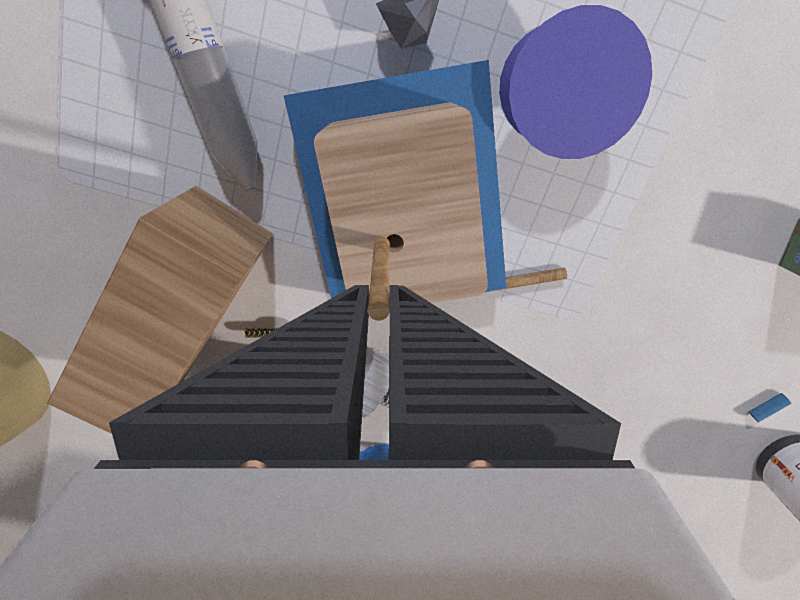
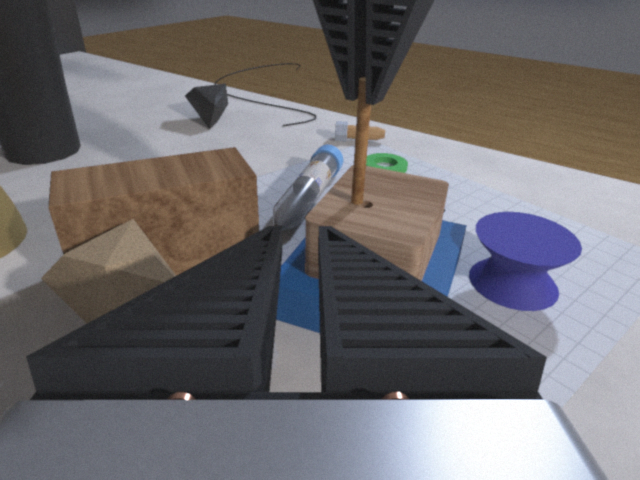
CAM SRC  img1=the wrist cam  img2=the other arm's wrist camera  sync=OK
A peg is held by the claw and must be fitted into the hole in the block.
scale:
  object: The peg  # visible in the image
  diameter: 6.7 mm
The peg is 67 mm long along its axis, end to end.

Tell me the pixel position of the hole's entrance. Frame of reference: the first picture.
(394, 243)

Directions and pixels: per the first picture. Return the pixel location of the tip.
(381, 244)

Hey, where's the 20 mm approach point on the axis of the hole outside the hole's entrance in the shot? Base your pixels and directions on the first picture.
(394, 258)

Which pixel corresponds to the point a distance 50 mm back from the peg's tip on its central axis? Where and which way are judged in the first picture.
(379, 289)

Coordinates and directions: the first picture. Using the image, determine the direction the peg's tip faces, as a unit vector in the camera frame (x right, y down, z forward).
[-0.02, -0.41, 0.91]

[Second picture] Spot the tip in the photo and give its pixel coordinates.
(357, 201)

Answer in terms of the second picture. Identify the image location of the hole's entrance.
(365, 204)

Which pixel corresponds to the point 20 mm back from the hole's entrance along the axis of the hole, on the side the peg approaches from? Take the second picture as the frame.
(368, 171)

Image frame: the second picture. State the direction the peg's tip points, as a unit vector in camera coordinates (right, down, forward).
[-0.02, 0.84, 0.54]

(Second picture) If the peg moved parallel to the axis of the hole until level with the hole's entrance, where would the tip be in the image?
(356, 202)

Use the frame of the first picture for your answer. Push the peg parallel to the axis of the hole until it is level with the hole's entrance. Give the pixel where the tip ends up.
(381, 244)

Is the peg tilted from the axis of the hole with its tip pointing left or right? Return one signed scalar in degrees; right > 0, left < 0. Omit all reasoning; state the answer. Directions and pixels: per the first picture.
0

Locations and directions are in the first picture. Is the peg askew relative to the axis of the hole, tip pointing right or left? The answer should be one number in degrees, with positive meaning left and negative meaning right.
0

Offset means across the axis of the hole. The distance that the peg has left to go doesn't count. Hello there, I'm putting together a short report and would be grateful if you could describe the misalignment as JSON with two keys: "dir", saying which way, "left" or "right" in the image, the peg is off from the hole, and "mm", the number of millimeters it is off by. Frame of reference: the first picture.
{"dir": "left", "mm": 5.3}

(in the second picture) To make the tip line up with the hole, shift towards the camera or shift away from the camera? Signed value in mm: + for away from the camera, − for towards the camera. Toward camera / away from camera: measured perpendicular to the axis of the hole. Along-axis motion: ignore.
-1.9

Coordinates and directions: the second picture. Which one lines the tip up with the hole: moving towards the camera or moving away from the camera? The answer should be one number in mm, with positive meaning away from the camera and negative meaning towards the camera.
-1.9
